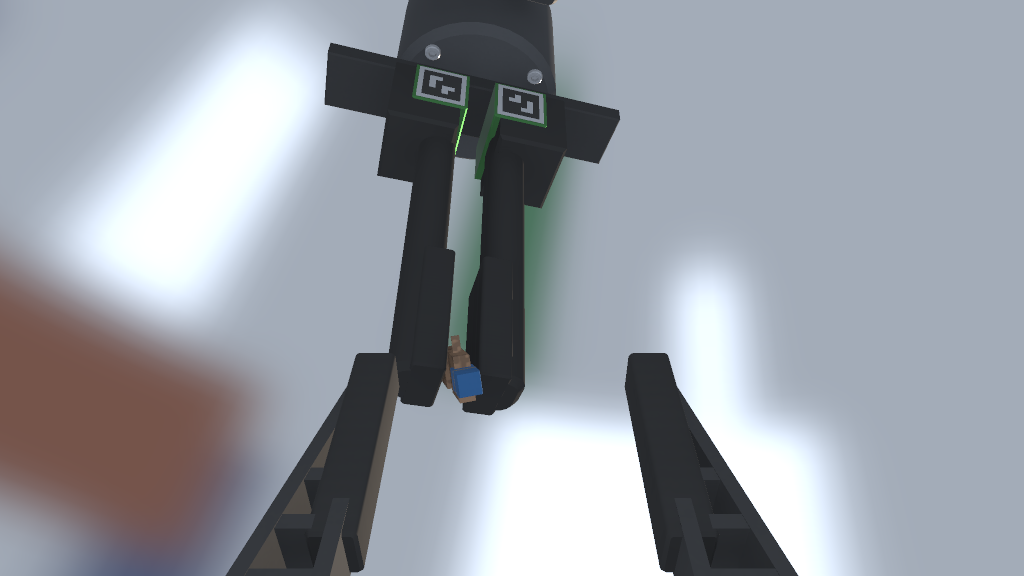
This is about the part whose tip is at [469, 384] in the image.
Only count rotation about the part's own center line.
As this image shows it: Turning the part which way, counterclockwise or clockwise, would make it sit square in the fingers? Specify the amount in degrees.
18.4° clockwise
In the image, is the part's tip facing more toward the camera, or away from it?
Toward
